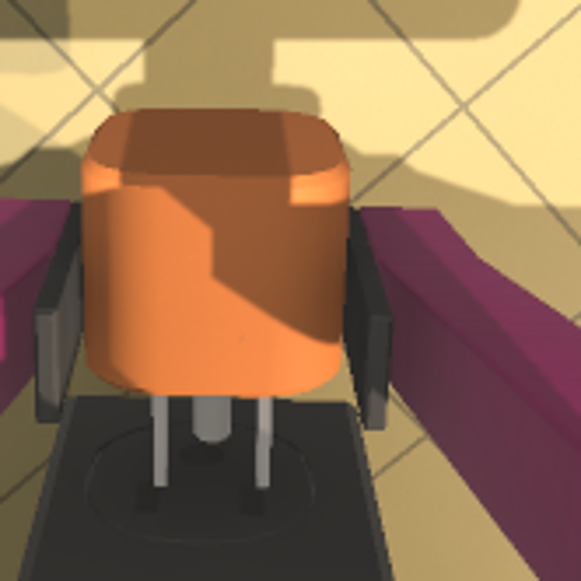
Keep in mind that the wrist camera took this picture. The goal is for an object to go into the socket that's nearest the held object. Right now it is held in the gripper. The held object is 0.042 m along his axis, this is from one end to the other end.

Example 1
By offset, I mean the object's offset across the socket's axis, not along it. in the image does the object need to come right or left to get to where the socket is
left
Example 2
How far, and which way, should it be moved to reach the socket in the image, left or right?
1.4 mm left
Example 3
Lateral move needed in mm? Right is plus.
-1.4 mm
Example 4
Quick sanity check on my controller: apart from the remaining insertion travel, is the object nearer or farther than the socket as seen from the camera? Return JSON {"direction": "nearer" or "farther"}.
{"direction": "farther"}
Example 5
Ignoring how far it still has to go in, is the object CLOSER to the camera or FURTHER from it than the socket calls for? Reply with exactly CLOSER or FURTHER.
FURTHER
